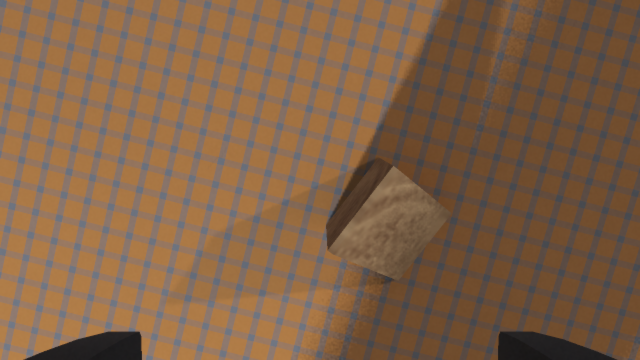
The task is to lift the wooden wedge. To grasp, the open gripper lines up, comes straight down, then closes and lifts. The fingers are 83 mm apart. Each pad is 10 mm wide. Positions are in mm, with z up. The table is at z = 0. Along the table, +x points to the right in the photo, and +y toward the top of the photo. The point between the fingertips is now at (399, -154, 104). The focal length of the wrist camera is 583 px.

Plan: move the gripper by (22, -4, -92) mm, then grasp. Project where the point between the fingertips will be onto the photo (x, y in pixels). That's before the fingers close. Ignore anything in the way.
(376, 269)

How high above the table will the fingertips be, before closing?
13 mm

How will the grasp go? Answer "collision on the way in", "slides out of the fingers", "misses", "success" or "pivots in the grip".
slides out of the fingers
